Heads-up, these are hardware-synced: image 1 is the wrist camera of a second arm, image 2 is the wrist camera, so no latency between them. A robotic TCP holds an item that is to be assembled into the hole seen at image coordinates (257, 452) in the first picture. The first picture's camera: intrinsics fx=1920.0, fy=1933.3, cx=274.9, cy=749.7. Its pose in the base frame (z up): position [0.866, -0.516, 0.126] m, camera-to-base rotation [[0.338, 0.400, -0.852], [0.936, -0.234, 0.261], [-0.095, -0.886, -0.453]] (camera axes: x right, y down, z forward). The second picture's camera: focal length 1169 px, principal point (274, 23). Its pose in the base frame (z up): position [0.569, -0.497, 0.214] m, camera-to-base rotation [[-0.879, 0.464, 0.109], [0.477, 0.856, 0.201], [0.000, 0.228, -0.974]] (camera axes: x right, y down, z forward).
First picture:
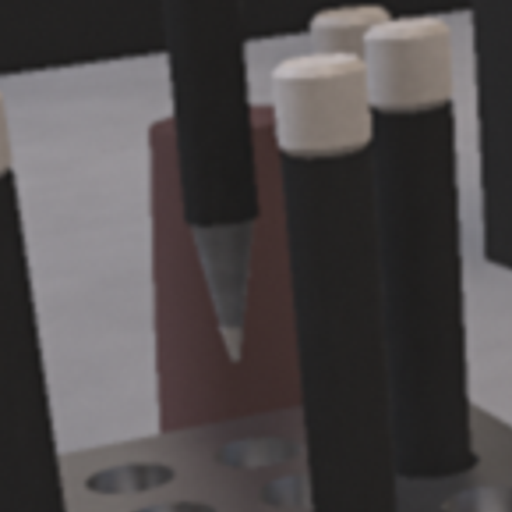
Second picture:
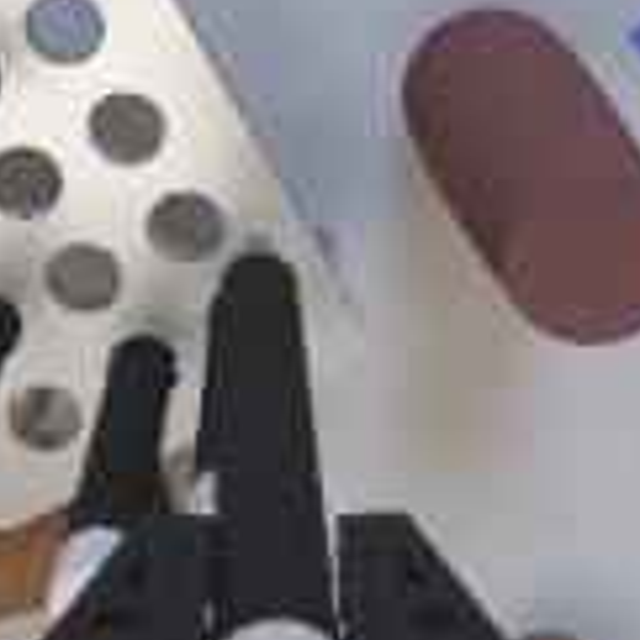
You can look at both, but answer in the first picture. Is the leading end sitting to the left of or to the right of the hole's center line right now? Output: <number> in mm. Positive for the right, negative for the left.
-1.8

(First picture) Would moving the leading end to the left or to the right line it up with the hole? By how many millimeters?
1.8 mm right

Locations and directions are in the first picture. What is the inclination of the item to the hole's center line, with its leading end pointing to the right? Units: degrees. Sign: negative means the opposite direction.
-1

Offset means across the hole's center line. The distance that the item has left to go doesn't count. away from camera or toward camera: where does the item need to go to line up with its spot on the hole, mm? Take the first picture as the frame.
toward camera, 12.0 mm

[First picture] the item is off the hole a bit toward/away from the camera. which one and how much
away, 12.0 mm

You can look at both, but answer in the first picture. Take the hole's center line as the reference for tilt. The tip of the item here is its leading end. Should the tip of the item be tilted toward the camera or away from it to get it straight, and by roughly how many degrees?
Away from the camera, 2°

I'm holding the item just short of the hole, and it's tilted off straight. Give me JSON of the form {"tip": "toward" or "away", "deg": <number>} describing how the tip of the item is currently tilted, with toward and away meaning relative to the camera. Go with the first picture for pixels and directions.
{"tip": "toward", "deg": 2}
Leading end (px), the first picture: (235, 360)
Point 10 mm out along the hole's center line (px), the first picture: (250, 382)
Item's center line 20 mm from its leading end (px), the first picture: (222, 218)
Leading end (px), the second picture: (255, 228)
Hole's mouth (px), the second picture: (185, 226)
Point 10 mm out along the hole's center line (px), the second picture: (180, 253)
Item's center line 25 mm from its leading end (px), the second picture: (259, 305)
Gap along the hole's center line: 10.0 mm
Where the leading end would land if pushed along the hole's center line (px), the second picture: (256, 203)
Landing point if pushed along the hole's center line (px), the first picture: (242, 427)

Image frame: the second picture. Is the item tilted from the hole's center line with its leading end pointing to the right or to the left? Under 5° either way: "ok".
ok

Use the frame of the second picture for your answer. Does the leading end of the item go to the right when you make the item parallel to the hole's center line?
Yes
